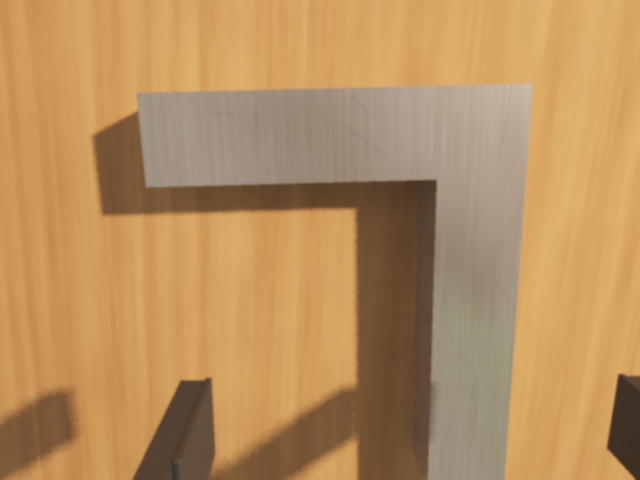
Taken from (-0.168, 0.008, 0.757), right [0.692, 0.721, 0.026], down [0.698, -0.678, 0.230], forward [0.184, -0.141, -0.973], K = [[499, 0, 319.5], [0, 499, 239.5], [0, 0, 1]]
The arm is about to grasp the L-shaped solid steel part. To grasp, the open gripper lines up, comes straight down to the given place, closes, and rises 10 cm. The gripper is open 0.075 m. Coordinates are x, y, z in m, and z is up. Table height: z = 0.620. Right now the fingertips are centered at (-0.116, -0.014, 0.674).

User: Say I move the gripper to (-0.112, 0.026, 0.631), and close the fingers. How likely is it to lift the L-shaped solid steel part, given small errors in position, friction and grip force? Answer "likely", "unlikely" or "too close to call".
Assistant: likely

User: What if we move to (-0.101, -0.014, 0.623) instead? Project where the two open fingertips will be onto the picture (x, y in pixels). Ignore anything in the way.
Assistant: (283, 348) and (538, 345)

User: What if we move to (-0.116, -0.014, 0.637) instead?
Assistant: (240, 333) and (527, 331)
